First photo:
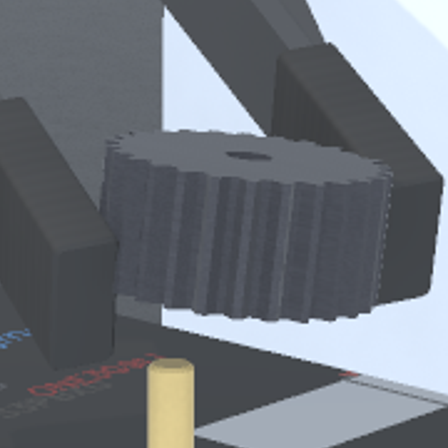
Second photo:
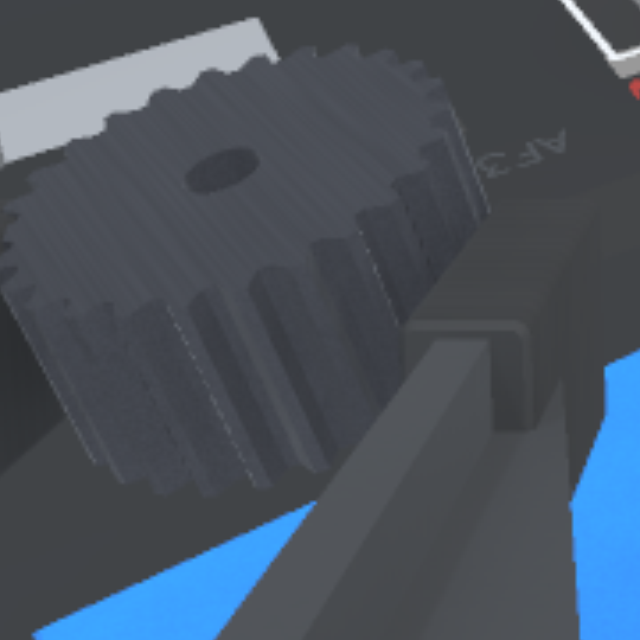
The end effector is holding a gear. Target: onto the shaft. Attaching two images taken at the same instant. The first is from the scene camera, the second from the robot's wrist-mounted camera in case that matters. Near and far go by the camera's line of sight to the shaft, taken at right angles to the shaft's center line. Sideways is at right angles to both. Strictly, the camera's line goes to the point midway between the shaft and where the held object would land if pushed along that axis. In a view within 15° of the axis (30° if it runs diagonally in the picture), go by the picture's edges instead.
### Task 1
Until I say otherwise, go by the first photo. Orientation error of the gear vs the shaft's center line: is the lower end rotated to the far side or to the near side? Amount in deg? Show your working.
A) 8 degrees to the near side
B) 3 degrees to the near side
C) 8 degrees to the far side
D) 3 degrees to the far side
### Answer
Lower end at (233, 288)
10 mm back along its center line: (243, 207)
If it were straight, that would be at (235, 207)
The difference has a component of 0.9 px to the far side
At about 1.92 px/mm, that's 0.9 / 1.92 = 0.5 mm
Its top leans asin(0.5 / 10) = 3° that way, so its lower end points to the near side
Answer: B
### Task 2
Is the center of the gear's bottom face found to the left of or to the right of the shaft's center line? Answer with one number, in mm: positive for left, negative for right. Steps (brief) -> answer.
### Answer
Lower end at (233, 288), shaft at (171, 363)
Gap along the axis ≈ 8.3 mm
Pushed straight on, it lands at (233, 355)
Its miss has a component of 61.4 px right
Scale that way ≈ 8.3 px/mm
Offset = 61.4 / 8.3 = 7.4 mm
Answer: -7.4
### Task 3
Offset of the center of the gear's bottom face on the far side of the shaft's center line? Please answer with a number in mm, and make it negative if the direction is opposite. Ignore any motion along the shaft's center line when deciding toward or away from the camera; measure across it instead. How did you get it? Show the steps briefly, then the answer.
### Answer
The first photo: lower end at (233, 288), shaft at (171, 363)
The second photo: lower end at (299, 341), shaft at (428, 410)
Let g be the gap along the axis, d the offset away from the first photo's camera, and s the offset to the right in the first photo
s ≈ 7.4 mm
In the first photo it looks 9.0 mm out along the axis: 0.96 g + 0.28 d = 9.0
In the second photo it looks 8.0 mm out along the axis: 0.8 g - 0.45 d + 0.4 s = 8.0
Solving: g = 8.3 mm, d = 3.6 mm
Answer: +3.6
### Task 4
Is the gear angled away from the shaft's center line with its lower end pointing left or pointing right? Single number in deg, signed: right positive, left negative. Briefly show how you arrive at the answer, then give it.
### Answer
Lower end at (233, 288)
10 mm back along its center line: (243, 207)
If it were straight, that would be at (235, 207)
The difference has a component of 8.1 px right
At about 8.38 px/mm, that's 8.1 / 8.38 = 1.0 mm
Its top leans asin(1.0 / 10) = 6° that way, so its lower end points left
Answer: -6
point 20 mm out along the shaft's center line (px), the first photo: (172, 200)
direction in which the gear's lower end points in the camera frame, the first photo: [-0.09, 0.96, 0.25]
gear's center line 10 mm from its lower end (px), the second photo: (252, 238)
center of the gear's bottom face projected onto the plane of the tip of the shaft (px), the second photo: (324, 423)
